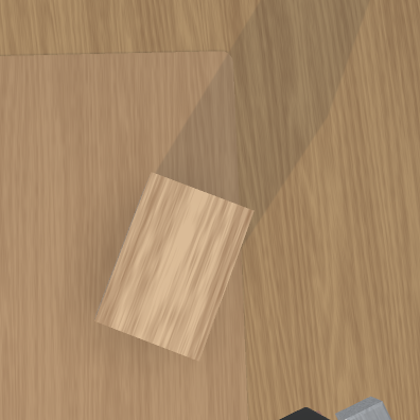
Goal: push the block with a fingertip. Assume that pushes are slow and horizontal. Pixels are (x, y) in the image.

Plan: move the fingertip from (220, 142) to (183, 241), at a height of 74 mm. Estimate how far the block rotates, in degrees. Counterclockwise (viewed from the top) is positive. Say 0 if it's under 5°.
0
